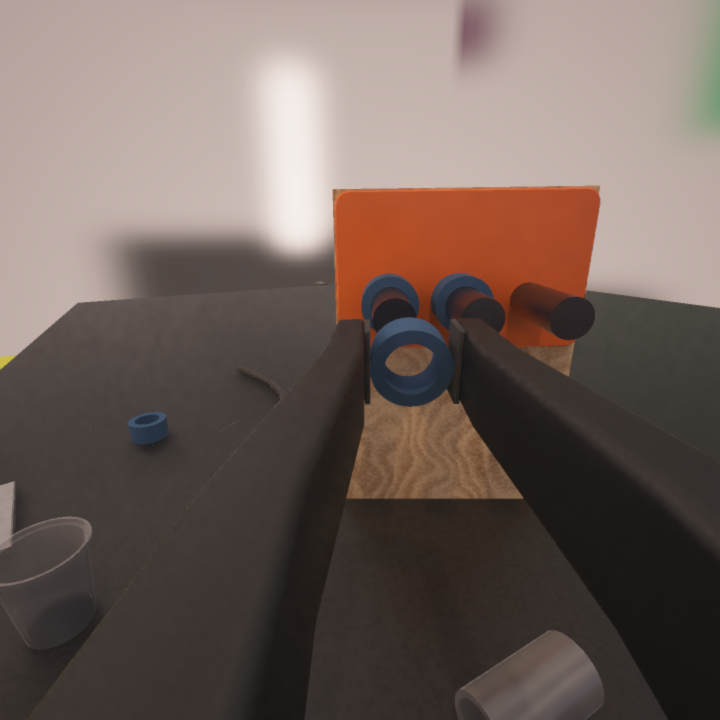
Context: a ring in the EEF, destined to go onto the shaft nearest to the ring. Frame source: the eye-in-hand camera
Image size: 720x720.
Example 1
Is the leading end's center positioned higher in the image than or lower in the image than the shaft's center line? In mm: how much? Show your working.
Leading end at (407, 353), shaft at (394, 320)
Gap along the axis ≈ 15.5 mm
Pushed straight on, it lands at (403, 341)
Its miss has a component of 21.3 px down in the image
Scale that way ≈ 2.58 px/mm
Offset = 21.3 / 2.58 = 8.3 mm
Answer: 8.3 mm lower
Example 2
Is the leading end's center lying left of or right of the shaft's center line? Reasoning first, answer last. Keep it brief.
Leading end at (407, 353), shaft at (394, 320)
Gap along the axis ≈ 15.5 mm
Pushed straight on, it lands at (403, 341)
Its miss has a component of 9.8 px right
Scale that way ≈ 2.65 px/mm
Offset = 9.8 / 2.65 = 3.7 mm
Answer: right
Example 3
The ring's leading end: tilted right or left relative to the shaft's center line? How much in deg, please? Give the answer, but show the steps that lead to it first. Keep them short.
Leading end at (407, 353)
10 mm back along its center line: (410, 364)
If it were straight, that would be at (410, 362)
The difference has a component of 0.4 px left
At about 3.13 px/mm, that's 0.4 / 3.13 = 0.1 mm
Its back end leans asin(0.1 / 10) = 1° that way, so its leading end points right
Answer: 1° right
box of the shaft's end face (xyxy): [372, 298, 416, 341]
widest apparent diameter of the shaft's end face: 44 px
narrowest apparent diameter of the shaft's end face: 43 px
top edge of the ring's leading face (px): (409, 317)
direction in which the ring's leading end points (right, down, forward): [0.03, -0.38, 0.93]
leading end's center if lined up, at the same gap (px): (397, 330)
